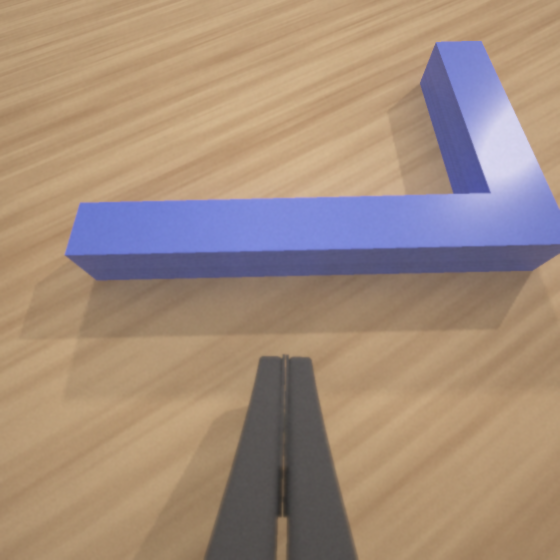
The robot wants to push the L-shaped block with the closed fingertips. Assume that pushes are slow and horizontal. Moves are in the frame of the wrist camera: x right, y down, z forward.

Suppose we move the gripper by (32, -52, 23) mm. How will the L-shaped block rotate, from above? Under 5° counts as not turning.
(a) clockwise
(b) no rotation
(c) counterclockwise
b

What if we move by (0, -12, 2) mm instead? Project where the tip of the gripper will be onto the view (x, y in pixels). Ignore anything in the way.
(285, 336)

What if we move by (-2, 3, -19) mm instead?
(276, 407)

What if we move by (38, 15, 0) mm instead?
(404, 420)

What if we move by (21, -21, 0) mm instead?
(352, 309)
